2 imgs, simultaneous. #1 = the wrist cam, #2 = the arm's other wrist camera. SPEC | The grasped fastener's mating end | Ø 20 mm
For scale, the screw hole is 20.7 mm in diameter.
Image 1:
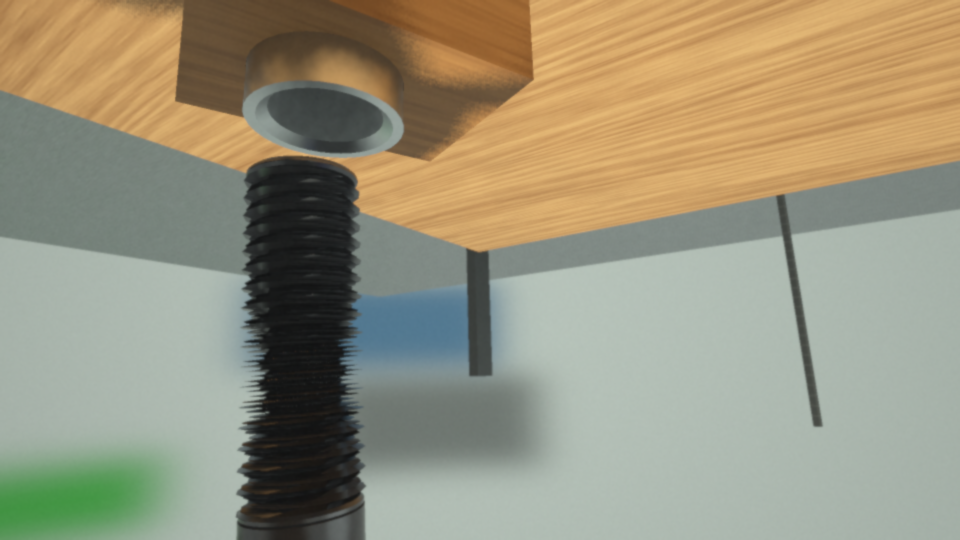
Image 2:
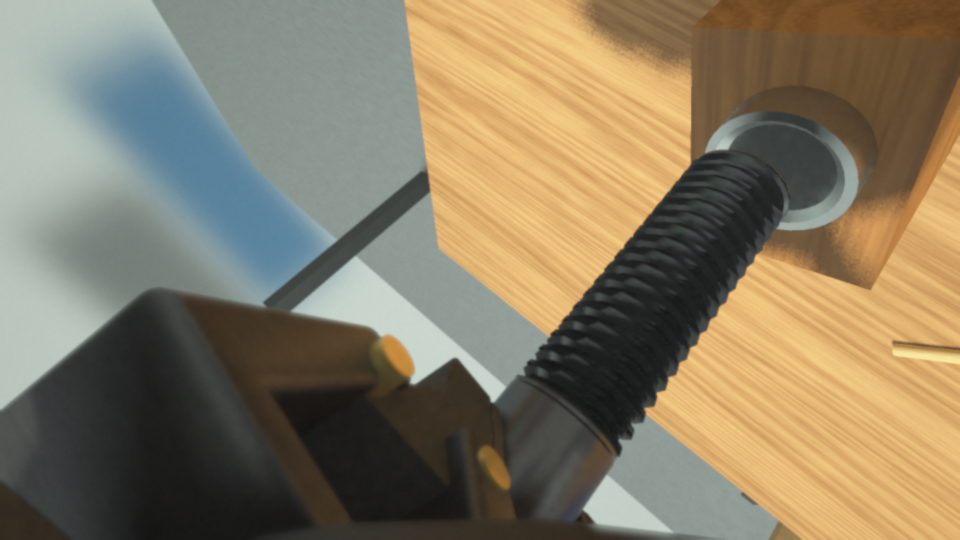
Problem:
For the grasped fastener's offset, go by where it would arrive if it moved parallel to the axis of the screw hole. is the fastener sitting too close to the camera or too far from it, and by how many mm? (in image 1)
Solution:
too far from the camera, 2.0 mm
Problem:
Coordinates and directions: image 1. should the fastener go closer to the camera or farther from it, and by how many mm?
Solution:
closer to the camera, 2.0 mm
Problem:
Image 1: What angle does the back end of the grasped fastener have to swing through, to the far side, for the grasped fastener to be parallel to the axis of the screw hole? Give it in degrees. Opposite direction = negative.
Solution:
0
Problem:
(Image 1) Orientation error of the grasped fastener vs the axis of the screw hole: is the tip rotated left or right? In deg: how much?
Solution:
Left, 2°
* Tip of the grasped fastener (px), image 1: (303, 176)
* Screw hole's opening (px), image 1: (326, 124)
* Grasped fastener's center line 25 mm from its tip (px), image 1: (303, 311)
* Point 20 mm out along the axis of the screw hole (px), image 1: (322, 228)
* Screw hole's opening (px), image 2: (773, 174)
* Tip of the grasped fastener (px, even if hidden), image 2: (736, 189)
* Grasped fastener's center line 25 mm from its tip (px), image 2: (668, 279)
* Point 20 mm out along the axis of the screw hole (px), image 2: (724, 238)
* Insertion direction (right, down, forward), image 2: [0.67, -0.66, 0.35]
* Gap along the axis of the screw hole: 9.8 mm
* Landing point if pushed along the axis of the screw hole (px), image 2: (760, 159)
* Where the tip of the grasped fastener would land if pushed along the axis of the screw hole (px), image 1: (306, 127)
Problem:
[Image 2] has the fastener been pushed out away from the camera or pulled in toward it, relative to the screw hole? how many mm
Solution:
pulled in toward the camera, 1.7 mm
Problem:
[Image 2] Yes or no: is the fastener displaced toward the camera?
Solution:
Yes
